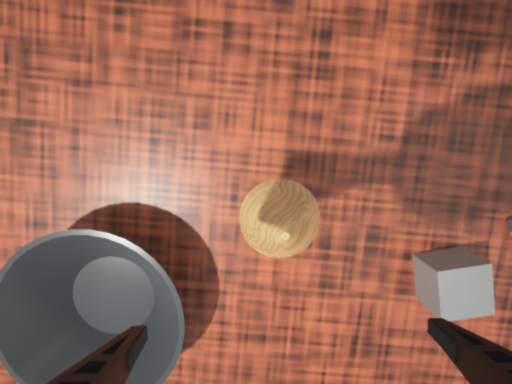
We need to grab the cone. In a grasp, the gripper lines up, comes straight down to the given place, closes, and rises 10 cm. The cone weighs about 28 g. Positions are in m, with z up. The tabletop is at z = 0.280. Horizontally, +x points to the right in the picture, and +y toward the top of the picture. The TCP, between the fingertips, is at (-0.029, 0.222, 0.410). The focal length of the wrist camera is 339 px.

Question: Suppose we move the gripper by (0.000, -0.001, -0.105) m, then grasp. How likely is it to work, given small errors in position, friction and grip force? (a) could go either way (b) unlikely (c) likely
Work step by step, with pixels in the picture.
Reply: Open fingertips: (197, 247) and (348, 243)
Their height above the table: 0.025 m
Way in: clear.
The fingers overlap it by 0.010 m from their tips.
They meet a corner or a slope.
That's too steep for friction to hold.
Answer: b
